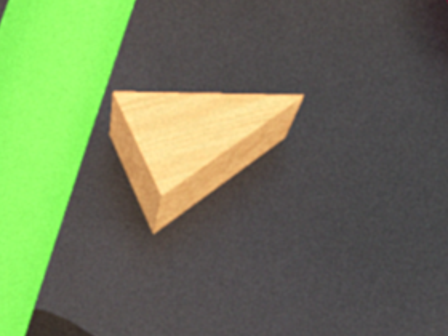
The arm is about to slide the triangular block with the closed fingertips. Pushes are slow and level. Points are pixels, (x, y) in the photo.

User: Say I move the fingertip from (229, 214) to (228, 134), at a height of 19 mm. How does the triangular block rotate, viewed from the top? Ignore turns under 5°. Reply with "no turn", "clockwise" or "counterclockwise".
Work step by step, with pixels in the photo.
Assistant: In the photo, it goes mostly up.
The center of mass is at (189, 146).
The push's line passes right of the center of mass.
Pushing up, right of the center of mass, turns it counterclockwise.
Answer: counterclockwise
